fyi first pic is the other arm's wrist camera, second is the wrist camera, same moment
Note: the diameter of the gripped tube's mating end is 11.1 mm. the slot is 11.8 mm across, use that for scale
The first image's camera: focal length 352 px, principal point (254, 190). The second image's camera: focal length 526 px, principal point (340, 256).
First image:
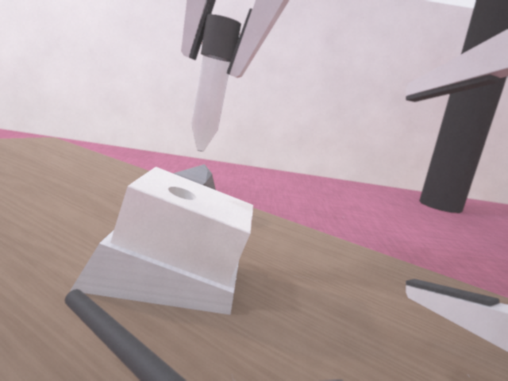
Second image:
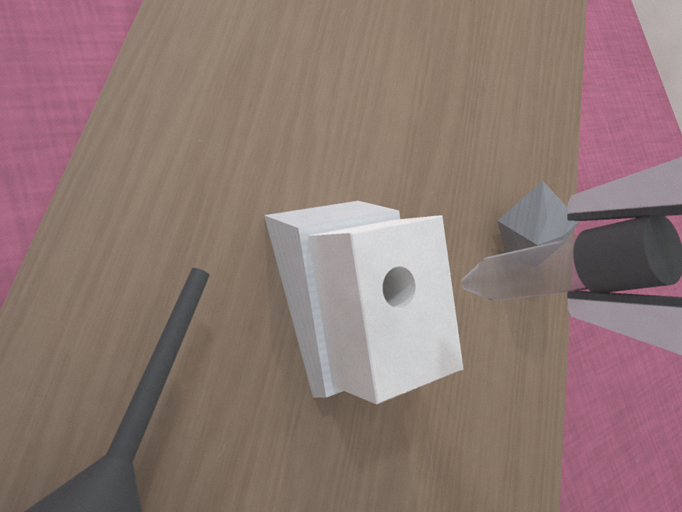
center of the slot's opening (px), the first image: (182, 193)
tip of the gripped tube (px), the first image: (200, 150)
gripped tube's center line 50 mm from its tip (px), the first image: (224, 22)
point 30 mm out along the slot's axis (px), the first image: (207, 122)
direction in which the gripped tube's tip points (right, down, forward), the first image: [-0.22, 0.95, 0.23]
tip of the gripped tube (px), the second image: (464, 283)
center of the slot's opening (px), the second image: (399, 287)
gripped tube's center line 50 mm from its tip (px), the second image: (659, 249)
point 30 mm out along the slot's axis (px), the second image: (478, 293)
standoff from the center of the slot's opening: 17.0 mm
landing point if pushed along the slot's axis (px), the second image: (422, 281)
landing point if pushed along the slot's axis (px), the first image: (187, 187)

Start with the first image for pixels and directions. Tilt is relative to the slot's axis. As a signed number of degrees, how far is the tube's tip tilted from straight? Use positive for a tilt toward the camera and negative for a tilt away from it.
+3°

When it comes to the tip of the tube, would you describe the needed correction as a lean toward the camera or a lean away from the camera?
Away

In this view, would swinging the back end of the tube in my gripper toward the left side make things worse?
Yes

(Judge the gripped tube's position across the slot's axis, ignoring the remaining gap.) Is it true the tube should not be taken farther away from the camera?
Yes

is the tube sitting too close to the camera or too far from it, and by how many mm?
too far from the camera, 8.5 mm

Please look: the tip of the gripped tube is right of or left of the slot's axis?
right
